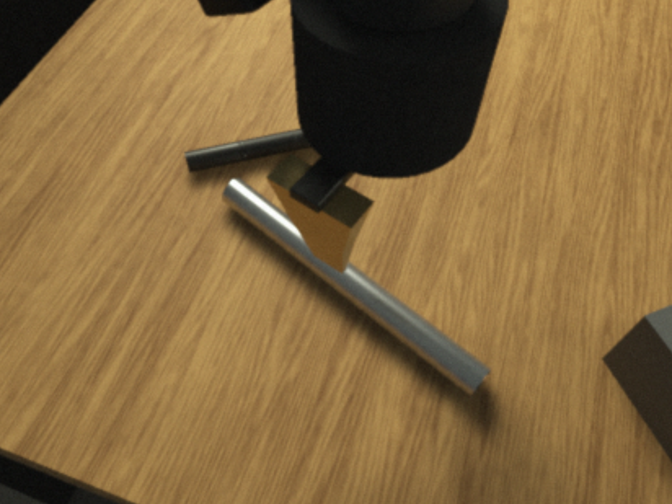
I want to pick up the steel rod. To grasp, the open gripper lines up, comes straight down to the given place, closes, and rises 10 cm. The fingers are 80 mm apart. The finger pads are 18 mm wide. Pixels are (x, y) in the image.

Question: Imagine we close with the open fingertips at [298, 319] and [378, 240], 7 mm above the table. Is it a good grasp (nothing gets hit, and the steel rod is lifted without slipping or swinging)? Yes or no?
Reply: Yes
